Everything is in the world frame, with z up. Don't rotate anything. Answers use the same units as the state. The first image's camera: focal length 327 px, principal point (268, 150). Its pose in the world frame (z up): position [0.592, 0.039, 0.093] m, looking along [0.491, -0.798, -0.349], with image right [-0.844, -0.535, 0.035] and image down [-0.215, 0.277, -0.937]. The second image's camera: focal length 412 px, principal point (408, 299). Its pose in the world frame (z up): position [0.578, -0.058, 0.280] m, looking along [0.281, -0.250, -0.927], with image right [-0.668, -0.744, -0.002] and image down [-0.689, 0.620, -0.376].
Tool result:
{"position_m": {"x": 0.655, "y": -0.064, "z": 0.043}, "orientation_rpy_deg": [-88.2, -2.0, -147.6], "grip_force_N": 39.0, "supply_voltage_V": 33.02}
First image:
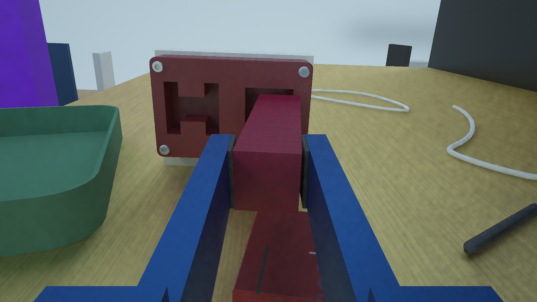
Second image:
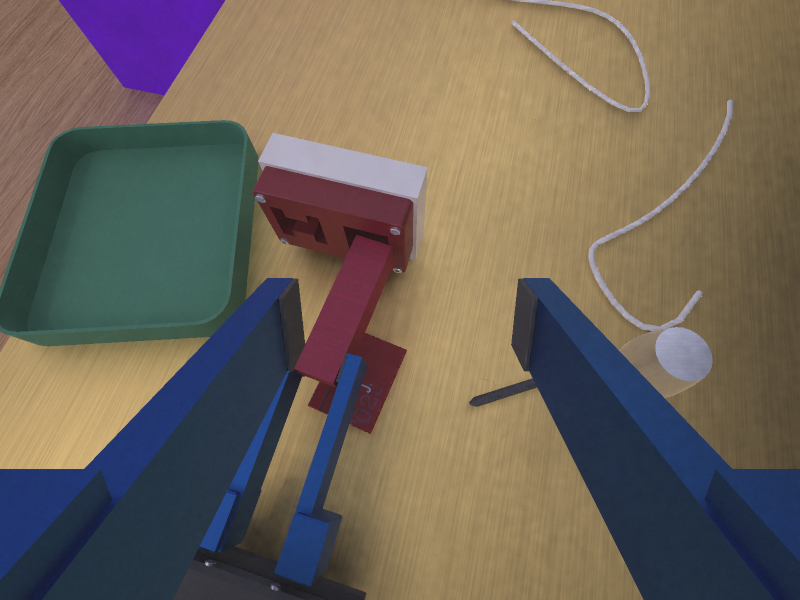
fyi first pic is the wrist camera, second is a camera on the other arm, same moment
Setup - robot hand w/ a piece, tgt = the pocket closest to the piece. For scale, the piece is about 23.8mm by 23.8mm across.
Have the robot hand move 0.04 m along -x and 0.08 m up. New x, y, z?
{"x": 0.615, "y": -0.064, "z": 0.123}
